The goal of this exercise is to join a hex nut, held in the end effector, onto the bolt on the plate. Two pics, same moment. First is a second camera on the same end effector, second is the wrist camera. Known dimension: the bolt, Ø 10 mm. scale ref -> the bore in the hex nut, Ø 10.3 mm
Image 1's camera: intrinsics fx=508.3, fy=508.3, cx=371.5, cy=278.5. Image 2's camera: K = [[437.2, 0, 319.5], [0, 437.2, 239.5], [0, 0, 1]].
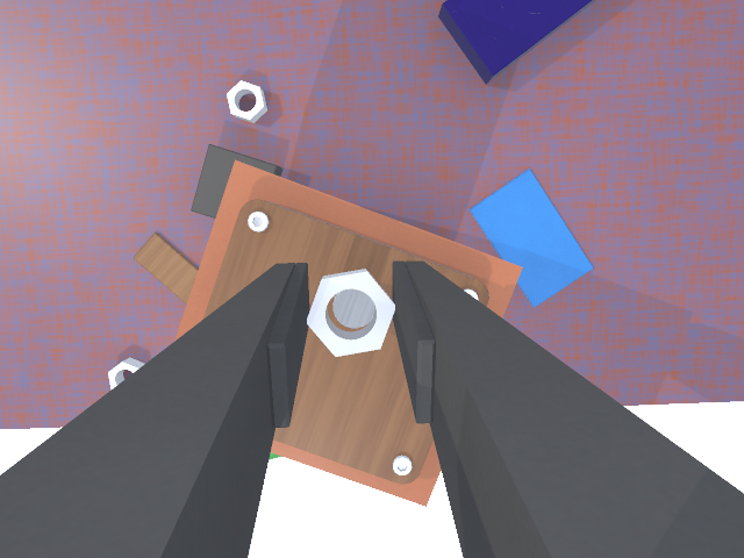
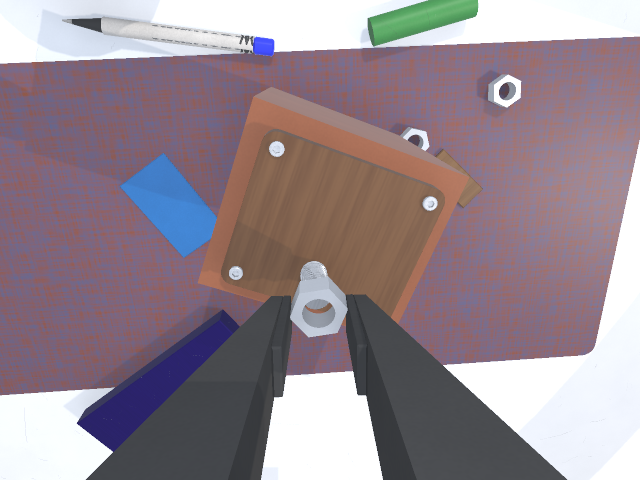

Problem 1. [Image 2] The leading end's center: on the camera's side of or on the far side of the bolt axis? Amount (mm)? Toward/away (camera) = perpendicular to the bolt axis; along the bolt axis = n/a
0 mm
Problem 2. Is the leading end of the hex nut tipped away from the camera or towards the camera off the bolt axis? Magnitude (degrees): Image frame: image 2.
Towards, 1 deg
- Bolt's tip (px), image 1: [354, 307]
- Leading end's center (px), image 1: [351, 308]
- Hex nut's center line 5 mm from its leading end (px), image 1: [351, 311]
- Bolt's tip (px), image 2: [316, 297]
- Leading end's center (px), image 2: [318, 299]
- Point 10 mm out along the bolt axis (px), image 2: [317, 312]
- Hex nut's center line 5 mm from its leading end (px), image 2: [318, 307]
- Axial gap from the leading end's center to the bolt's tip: 2 mm
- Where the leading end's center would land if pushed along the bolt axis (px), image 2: [318, 297]
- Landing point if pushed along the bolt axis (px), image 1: [351, 306]
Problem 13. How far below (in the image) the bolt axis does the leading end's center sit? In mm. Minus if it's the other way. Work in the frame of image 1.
0
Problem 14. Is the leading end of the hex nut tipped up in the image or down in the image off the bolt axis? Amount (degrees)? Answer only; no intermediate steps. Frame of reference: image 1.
Down, 1 deg
